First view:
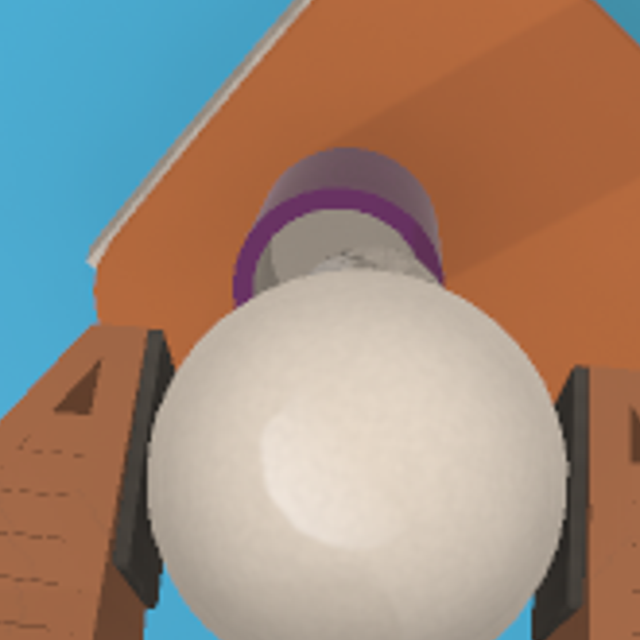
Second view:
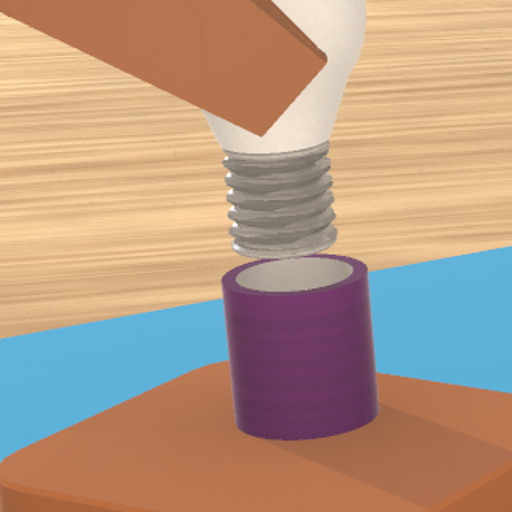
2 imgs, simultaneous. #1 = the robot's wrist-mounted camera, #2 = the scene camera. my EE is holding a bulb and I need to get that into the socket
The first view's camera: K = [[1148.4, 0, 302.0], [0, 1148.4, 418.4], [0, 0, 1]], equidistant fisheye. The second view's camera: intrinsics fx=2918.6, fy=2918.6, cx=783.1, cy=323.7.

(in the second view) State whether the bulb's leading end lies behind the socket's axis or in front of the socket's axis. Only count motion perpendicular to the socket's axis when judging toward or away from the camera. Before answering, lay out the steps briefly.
The second view: leading end at [284, 245], socket at [294, 274]
The first view: leading end at [370, 321], socket at [338, 291]
Let g be the gap along the axis, d the offset away from the second view's camera, and s the offset to the right in the second view
s ≈ -1.1 mm
In the second view it looks 4.7 mm out along the axis: 0.96 g + 0.28 d = 4.7
In the first view it looks 3.8 mm across the axis (right is positive): -0.99 d - 0.14 s = 3.8
Solving: g = 6.0 mm, d = -3.7 mm
Answer: In front

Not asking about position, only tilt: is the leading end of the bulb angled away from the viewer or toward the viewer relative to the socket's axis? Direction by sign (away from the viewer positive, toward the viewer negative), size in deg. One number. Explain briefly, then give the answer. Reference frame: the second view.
If it were straight, the bulb would be seen about 74° from end-on
It's seen about 74° from end-on
Its back end leans 74 - 74 = 0°
Answer: 0

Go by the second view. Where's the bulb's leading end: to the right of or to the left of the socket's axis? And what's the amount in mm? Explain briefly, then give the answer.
Leading end at [284, 245], socket at [294, 274]
Gap along the axis ≈ 5.9 mm
Pushed straight in, it lands at [287, 281]
Its miss has a component of 7.3 px to the left
Scale that way ≈ 6.44 px/mm
Offset = 7.3 / 6.44 = 1.1 mm
Answer: 1.1 mm left
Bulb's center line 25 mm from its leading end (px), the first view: [362, 419]
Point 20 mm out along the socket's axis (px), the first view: [326, 357]
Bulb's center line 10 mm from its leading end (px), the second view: [278, 183]
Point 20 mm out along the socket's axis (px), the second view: [283, 151]
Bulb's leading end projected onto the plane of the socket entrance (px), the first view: [372, 303]

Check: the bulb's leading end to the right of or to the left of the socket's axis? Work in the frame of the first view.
Right

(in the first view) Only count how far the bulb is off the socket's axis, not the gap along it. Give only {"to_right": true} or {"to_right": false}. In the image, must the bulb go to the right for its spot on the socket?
{"to_right": false}
